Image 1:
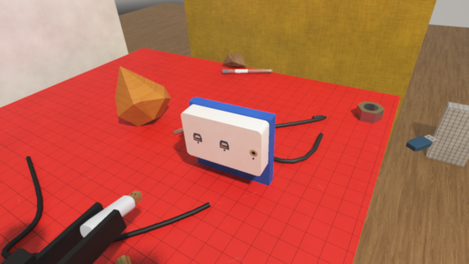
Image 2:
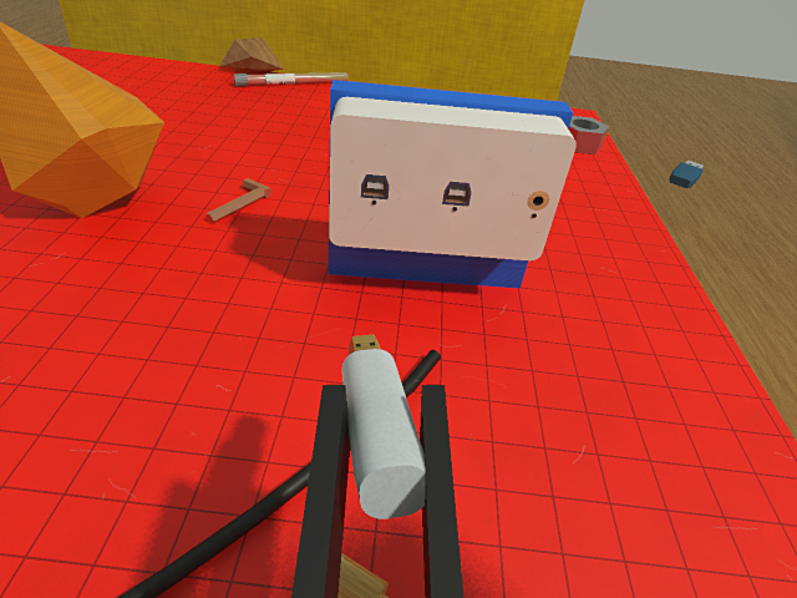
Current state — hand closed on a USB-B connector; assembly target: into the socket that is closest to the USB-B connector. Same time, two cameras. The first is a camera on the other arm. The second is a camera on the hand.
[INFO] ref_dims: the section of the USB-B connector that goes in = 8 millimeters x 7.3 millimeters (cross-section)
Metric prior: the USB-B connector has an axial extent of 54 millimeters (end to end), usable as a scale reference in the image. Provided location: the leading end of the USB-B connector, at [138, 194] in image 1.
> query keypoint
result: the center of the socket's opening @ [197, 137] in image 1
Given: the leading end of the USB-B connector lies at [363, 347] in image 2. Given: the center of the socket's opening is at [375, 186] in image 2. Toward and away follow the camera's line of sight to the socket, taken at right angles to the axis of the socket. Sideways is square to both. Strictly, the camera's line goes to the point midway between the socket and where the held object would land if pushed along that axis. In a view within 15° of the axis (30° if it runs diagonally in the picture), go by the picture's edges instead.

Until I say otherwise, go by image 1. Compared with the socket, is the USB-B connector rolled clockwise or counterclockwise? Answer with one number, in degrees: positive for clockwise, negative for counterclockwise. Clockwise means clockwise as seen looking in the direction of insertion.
-5
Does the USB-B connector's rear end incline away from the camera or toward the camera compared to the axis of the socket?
Toward
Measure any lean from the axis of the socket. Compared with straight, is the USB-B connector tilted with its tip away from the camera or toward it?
It's tilted with its tip away from the camera.
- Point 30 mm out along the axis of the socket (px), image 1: [180, 153]
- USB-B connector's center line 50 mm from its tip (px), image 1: [91, 229]
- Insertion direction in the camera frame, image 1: [0.46, -0.53, 0.71]
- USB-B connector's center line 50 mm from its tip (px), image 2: [391, 476]
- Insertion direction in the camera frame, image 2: [0.00, -0.63, 0.78]
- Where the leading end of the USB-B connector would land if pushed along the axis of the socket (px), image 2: [375, 184]
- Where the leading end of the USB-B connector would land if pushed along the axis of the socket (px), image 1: [197, 136]
